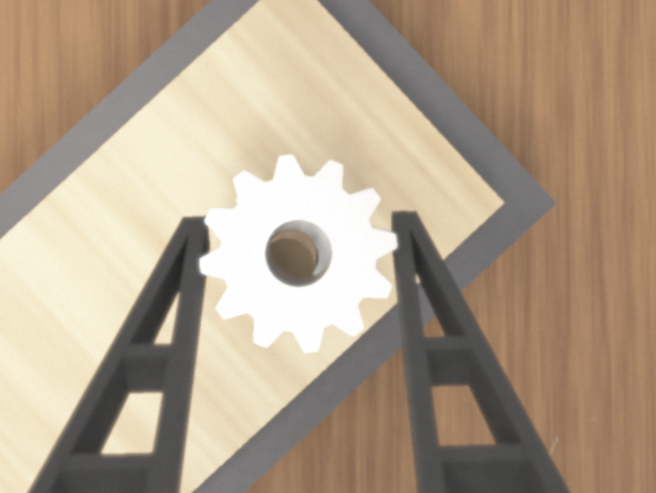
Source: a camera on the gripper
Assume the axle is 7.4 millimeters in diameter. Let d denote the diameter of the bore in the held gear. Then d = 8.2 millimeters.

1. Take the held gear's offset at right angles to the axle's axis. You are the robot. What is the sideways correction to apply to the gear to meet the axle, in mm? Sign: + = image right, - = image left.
-2 mm
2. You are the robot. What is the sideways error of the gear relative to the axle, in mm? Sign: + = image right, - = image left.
+2 mm
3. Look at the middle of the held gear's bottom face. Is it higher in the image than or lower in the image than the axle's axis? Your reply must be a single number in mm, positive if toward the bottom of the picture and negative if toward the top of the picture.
-3
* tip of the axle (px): (286, 266)
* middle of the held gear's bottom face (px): (301, 246)
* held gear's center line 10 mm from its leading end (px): (299, 251)
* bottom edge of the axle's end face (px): (286, 294)
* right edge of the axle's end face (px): (314, 266)
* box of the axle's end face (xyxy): [258, 238, 314, 294]
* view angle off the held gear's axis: 3.9 degrees
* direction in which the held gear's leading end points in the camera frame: [0.01, 0.02, 1.00]
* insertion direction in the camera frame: [0.00, 0.01, 1.00]
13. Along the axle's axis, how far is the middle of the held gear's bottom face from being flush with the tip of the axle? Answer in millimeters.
Can't tell exactly from nearly end-on: about 0 to 7 mm. A side view would help.
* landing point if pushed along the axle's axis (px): (302, 245)
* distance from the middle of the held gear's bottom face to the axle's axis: 3 mm
